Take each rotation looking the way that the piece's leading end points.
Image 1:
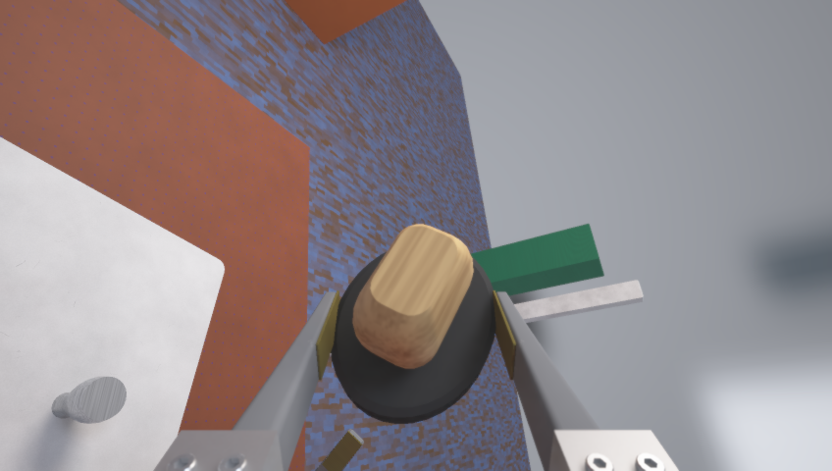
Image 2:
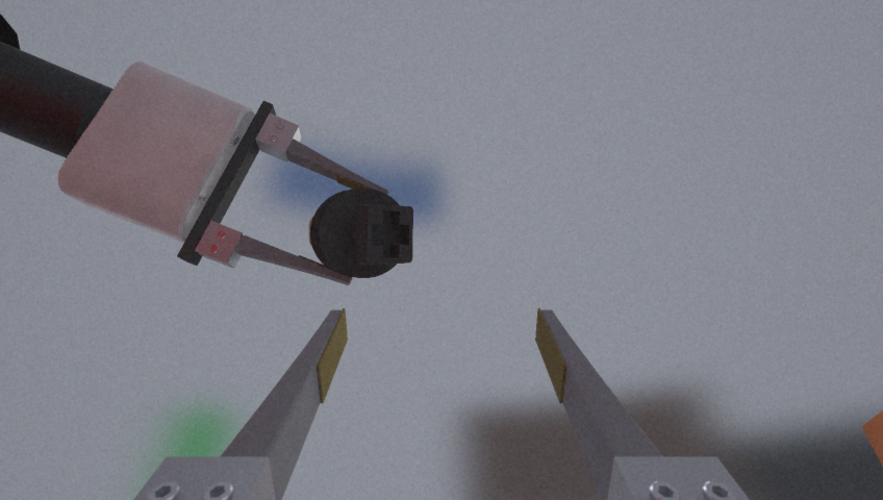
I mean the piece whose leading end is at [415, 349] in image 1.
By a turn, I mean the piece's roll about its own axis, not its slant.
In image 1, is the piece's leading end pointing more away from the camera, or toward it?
Away

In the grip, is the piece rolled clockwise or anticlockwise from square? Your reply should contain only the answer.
Clockwise

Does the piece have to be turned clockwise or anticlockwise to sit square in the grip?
Anticlockwise
